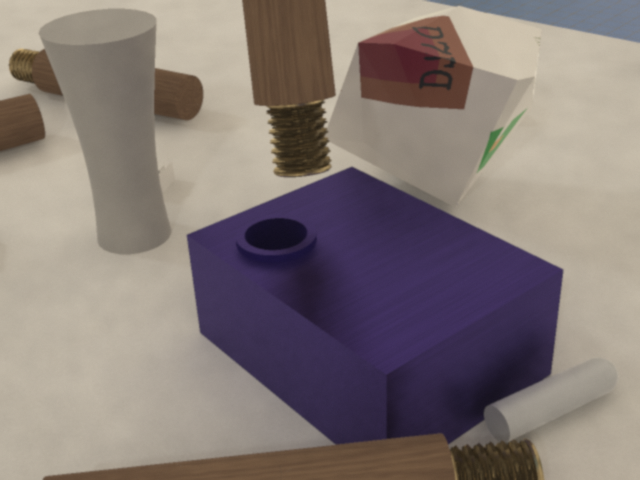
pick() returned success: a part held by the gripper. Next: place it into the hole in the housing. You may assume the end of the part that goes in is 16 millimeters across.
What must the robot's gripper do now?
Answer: Swing the part's upper end 3° right and 16° closer to the camera, pivoting on its tip. Move the part 8.2 mm left and 8.5 mm closer to the camera. Then slide it straight in.
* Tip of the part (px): [302, 171]
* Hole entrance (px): [275, 233]
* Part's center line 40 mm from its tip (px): [285, 15]
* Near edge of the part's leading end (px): [303, 176]
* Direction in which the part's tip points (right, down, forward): [0.10, 0.96, 0.26]
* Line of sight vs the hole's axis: 60°
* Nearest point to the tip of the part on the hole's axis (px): [272, 188]
